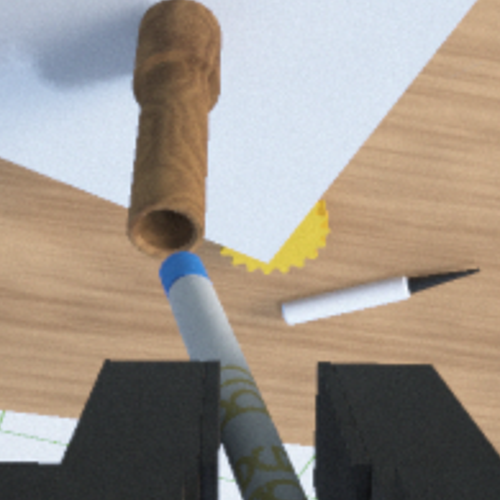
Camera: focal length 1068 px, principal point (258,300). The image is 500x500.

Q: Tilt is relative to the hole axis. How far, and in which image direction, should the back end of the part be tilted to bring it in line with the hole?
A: 13° to the left

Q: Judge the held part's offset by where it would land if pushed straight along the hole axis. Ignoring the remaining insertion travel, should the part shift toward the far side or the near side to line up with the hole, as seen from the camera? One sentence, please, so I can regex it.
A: It should shift toward the far side.

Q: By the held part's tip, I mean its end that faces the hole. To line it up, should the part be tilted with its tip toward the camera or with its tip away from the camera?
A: Tilt it 16° with its tip toward the camera.

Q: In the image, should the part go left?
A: Yes

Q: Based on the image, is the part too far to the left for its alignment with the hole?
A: No

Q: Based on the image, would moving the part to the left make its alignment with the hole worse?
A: No
